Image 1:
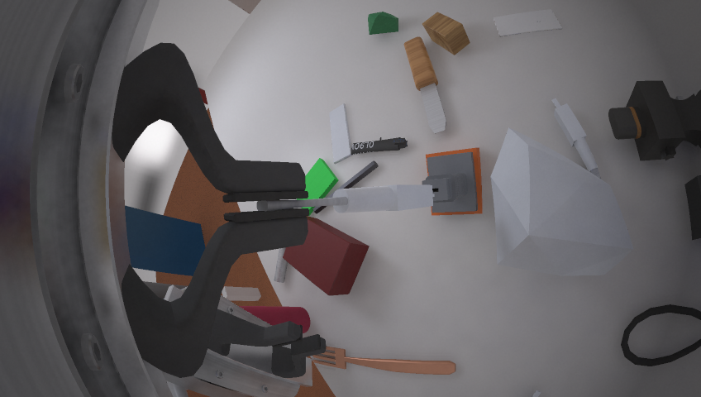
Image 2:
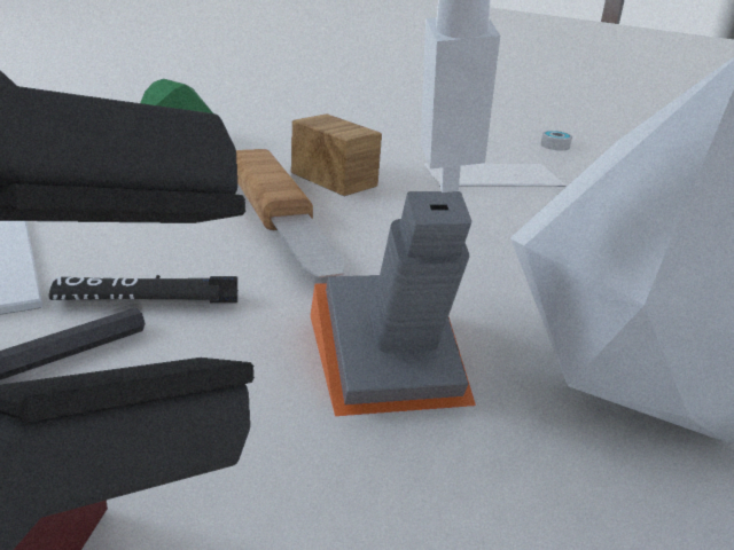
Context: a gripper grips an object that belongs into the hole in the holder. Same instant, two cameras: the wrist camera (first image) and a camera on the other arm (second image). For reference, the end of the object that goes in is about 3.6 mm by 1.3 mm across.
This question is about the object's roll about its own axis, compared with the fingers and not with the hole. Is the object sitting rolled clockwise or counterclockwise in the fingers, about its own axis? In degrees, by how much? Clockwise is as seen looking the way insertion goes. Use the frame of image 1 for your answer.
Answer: 0°
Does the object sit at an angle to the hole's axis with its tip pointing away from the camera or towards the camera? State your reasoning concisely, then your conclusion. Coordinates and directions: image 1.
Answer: If it were straight, the object would be seen about 20° from end-on
It's seen about 27° from end-on
Its tail end leans 27 - 20 = 7° away from the camera, so its tip points towards the camera
Final answer: towards
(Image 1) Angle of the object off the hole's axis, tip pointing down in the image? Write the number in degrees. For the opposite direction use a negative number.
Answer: 6
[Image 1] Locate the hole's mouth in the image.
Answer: [434, 190]
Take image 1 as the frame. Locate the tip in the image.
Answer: [431, 195]
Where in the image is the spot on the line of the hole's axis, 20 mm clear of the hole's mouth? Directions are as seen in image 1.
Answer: [420, 193]
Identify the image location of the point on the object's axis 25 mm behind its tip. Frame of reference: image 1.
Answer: [401, 197]
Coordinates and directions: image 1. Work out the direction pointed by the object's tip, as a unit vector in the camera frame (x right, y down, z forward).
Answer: [0.72, -0.04, 0.70]
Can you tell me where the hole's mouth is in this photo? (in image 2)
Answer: [439, 207]
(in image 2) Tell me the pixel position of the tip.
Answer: [449, 190]
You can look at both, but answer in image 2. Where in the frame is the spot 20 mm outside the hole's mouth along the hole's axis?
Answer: [460, 133]
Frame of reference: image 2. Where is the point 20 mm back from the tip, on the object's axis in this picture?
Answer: [455, 106]
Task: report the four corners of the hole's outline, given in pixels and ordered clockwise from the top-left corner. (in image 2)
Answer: [429, 204], [447, 204], [449, 209], [431, 210]
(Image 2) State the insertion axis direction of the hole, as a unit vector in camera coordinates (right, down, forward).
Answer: [-0.13, 0.66, 0.73]
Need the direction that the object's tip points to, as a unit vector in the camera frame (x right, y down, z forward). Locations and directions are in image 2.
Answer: [0.02, 0.71, 0.70]
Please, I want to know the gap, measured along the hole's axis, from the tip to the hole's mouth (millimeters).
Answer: 6.7
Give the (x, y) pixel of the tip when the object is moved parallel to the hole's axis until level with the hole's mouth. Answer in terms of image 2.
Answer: [442, 213]
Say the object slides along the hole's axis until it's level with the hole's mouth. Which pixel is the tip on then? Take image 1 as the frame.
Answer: [435, 194]
